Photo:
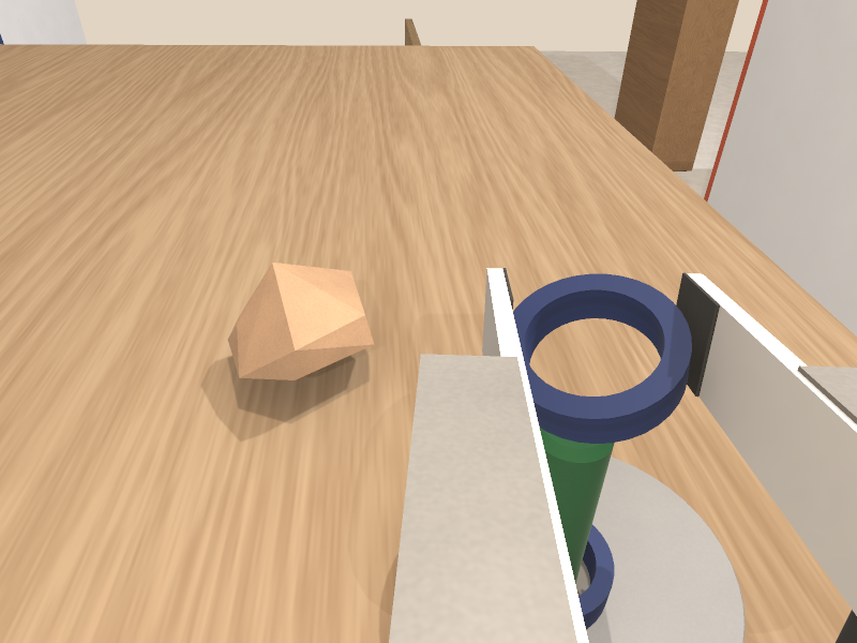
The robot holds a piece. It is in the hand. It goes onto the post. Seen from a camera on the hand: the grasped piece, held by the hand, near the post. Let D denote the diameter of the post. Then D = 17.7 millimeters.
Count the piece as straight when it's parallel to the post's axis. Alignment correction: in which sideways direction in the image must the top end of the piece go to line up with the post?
Right
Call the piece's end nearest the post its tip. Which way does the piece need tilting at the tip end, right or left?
Left
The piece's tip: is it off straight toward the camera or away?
Away, by 18°.
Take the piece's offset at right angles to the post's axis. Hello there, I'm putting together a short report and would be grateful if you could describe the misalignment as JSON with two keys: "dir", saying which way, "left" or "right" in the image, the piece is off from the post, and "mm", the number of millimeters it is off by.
{"dir": "right", "mm": 1}
